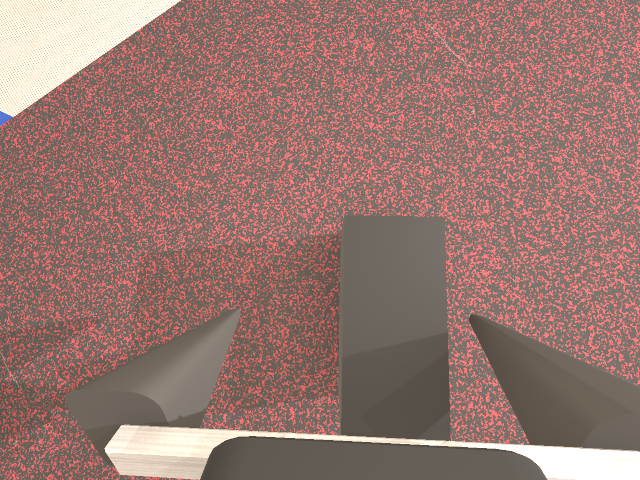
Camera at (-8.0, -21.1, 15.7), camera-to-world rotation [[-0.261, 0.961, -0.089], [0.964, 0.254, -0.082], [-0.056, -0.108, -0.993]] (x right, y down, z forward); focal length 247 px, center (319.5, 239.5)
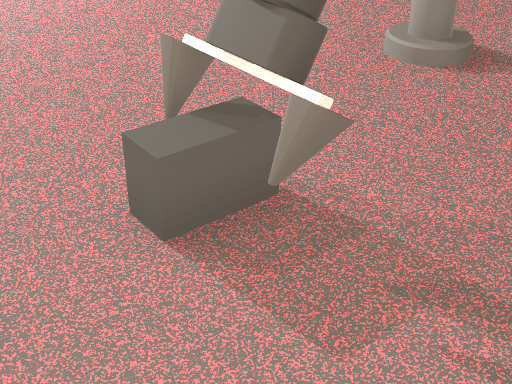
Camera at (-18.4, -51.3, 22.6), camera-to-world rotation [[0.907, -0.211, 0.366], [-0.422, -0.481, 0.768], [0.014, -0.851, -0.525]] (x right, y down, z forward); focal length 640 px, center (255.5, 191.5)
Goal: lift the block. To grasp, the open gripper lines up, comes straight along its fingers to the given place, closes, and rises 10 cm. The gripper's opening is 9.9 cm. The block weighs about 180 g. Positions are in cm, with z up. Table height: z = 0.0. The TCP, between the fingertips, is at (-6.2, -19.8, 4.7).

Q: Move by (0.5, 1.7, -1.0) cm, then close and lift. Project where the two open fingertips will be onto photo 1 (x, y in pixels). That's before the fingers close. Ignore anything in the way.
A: (279, 328) and (494, 333)

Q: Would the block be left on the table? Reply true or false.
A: false

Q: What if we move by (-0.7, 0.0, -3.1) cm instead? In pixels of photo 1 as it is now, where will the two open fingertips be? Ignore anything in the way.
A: (264, 289) and (441, 292)

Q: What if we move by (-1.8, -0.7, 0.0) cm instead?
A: (237, 269) and (461, 272)

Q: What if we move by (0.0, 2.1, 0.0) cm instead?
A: (285, 325) and (520, 332)

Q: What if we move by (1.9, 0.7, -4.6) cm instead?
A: (269, 333) and (433, 337)

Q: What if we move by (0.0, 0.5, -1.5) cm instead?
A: (259, 309) and (461, 314)
